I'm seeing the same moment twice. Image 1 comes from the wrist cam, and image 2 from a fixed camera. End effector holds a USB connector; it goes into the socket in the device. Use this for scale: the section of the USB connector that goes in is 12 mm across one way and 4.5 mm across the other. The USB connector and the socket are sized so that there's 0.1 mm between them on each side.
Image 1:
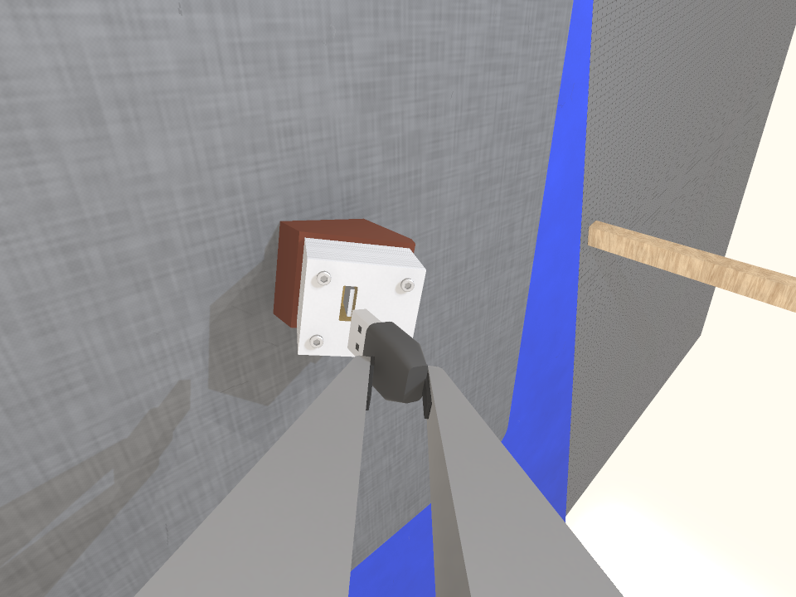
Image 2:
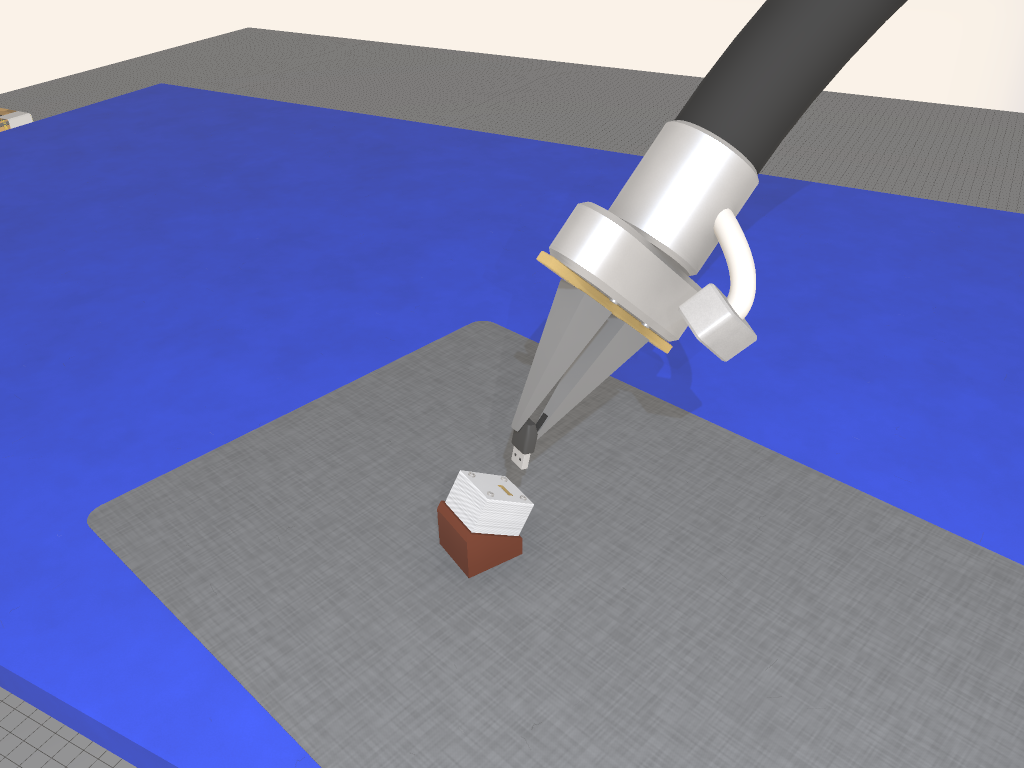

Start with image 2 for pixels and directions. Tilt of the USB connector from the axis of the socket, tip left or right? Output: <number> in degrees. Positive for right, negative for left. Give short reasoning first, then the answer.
Tip at [519, 464]
30 mm back along its center line: [527, 422]
If it were straight, that would be at [539, 421]
The difference has a component of 10.7 px left
At about 1.67 px/mm, that's 10.7 / 1.67 = 6.4 mm
Its rear end leans asin(6.4 / 30) = 12° that way, so its tip points right
Final answer: 12
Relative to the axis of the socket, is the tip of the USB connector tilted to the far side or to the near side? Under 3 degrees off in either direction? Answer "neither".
far side
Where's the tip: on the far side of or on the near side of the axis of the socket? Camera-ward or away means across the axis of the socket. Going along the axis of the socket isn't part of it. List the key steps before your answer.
Image 2: tip at [519, 464], socket at [505, 490]
Image 1: tip at [356, 328], socket at [348, 303]
Let g be the gap along the axis, d the offset away from image 2's camera, and s the offset to the right in image 2
s ≈ 0.7 mm
In image 2 it looks 18.0 mm out along the axis: 0.94 g + 0.34 d = 18.0
In image 1 it looks 0.3 mm across the axis (right is positive): -0.92 d - 0.39 s = 0.3
Solving: g = 19.4 mm, d = -0.6 mm
Final answer: near side
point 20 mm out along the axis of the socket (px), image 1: [356, 332]
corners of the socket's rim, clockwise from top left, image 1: [343, 285], [358, 286], [353, 321], [338, 320]
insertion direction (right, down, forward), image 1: [-0.21, -0.39, 0.90]
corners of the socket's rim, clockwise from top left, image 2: [497, 484], [502, 485], [513, 495], [507, 495]
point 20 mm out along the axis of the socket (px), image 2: [518, 462]
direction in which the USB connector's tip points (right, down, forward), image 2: [-0.17, 0.88, 0.45]
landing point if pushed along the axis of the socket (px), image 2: [506, 491]
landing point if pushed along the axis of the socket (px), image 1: [348, 301]
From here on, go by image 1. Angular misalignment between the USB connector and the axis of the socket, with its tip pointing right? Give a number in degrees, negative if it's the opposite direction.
-18
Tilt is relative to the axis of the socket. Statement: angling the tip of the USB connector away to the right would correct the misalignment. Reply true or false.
true
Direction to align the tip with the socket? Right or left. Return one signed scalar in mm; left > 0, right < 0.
0.3
